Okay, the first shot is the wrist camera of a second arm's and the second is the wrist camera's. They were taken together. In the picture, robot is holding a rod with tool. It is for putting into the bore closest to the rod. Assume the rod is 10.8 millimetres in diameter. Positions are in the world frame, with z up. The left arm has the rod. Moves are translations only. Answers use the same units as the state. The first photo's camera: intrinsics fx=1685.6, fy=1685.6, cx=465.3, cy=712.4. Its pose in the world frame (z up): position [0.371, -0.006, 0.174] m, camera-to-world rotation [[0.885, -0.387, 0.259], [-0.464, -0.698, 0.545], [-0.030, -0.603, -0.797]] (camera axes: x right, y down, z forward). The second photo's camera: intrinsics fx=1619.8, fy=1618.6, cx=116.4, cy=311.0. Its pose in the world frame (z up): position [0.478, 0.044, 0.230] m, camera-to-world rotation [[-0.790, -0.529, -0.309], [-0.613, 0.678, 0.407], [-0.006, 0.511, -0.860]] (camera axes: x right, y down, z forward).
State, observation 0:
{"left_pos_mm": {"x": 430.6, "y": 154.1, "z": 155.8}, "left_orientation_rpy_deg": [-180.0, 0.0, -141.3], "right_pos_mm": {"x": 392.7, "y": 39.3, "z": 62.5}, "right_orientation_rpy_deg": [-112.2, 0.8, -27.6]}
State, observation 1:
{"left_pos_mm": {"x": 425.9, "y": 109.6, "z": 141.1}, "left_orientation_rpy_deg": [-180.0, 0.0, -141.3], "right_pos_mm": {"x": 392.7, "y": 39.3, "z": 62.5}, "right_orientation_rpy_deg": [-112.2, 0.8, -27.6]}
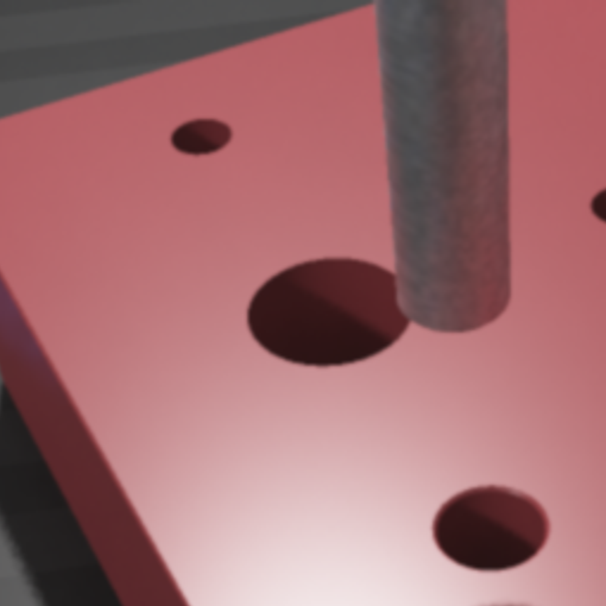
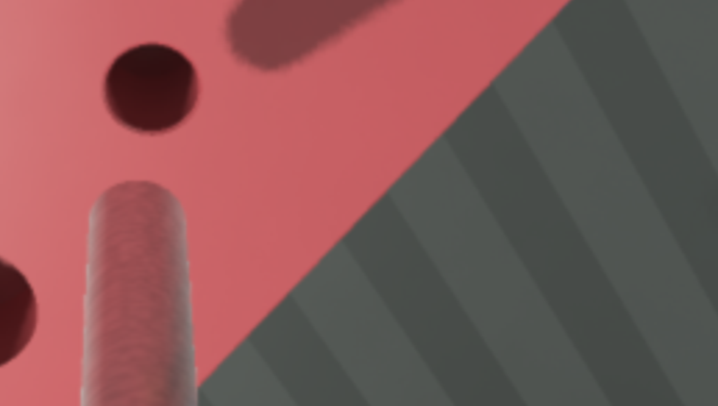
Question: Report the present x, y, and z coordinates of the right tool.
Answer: {"x": 392.7, "y": 39.3, "z": 62.5}
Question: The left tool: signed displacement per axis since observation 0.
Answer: {"x": -4.7, "y": -44.5, "z": -14.7}
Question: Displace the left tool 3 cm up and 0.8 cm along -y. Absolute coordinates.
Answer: {"x": 425.9, "y": 101.6, "z": 171.1}
